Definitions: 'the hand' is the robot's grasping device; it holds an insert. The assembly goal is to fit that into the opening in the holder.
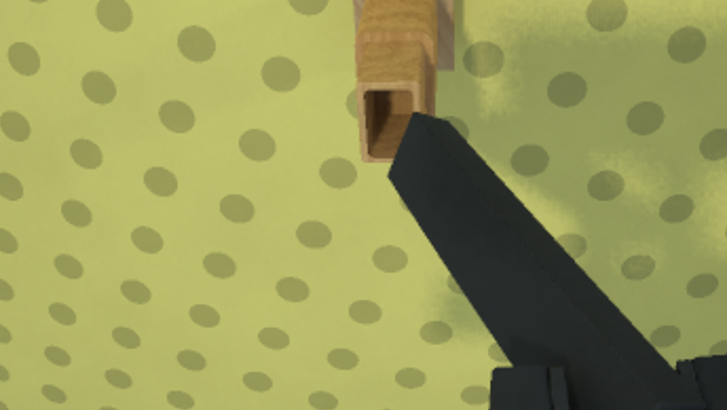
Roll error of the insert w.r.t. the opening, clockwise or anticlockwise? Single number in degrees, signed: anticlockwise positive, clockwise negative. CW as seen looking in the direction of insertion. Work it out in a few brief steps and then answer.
Across its tip, its midline runs from (404, 180) to (431, 115)
Matched to the opening, that would run from (419, 180) to (415, 114)
So it's rolled about 26° clockwise
Answer: -26
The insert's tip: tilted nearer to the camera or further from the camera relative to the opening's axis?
further
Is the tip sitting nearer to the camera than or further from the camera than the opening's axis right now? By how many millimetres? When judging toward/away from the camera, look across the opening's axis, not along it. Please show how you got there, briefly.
Tip at (417, 148), opening at (389, 124)
Gap along the axis ≈ 9.9 mm
Pushed straight in, it lands at (419, 119)
Its miss has a component of 8.0 px nearer to the camera
Scale that way ≈ 4.61 px/mm
Offset = 8.0 / 4.61 = 1.7 mm
Answer: nearer, 1.7 mm
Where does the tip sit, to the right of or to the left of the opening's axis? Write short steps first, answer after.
Tip at (417, 148), opening at (389, 124)
Gap along the axis ≈ 9.9 mm
Pushed straight in, it lands at (419, 119)
Its miss has a component of 28.8 px to the right
Scale that way ≈ 5.37 px/mm
Offset = 28.8 / 5.37 = 5.4 mm
Answer: right
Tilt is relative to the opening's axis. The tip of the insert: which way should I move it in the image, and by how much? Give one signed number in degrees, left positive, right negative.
-20°
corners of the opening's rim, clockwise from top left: (363, 90), (412, 89), (415, 157), (368, 158)
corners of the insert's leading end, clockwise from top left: (412, 110), (449, 120), (421, 184), (385, 176)
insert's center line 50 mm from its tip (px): (542, 309)
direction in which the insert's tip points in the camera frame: [-0.37, -0.33, 0.87]
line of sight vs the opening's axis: 31 degrees
